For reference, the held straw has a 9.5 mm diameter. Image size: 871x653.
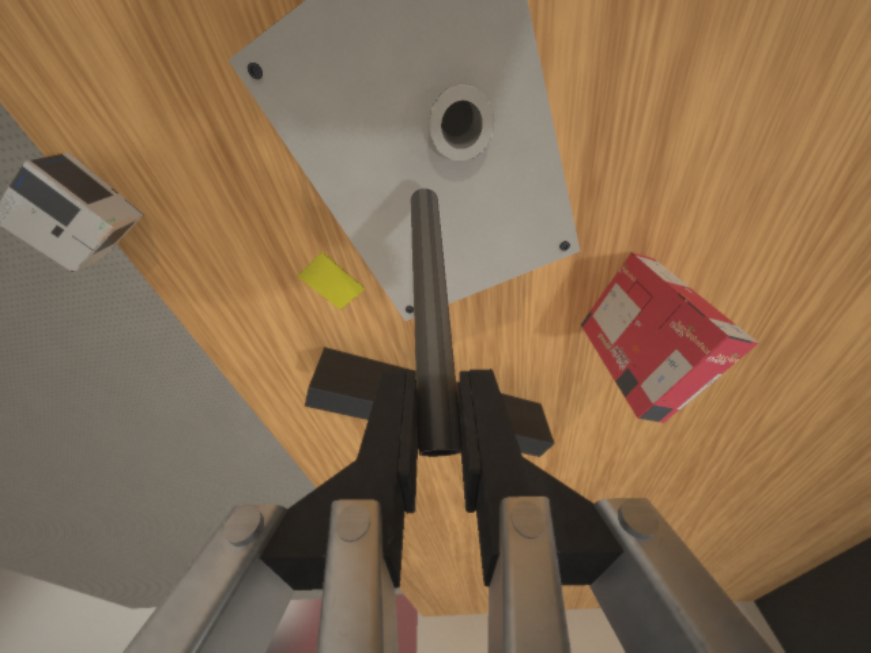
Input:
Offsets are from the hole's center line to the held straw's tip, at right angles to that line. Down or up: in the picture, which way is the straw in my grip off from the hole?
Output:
down
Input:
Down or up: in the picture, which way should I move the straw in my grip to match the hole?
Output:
up
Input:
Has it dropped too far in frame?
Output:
Yes
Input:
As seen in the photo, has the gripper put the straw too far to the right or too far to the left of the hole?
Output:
It has put it too far to the left.
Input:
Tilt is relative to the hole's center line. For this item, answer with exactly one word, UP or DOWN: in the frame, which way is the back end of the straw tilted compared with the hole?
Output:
DOWN
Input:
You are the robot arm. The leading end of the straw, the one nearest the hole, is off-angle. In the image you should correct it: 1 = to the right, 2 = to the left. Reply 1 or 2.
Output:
1
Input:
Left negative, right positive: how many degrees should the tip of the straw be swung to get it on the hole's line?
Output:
3°
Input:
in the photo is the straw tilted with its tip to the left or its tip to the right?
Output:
left
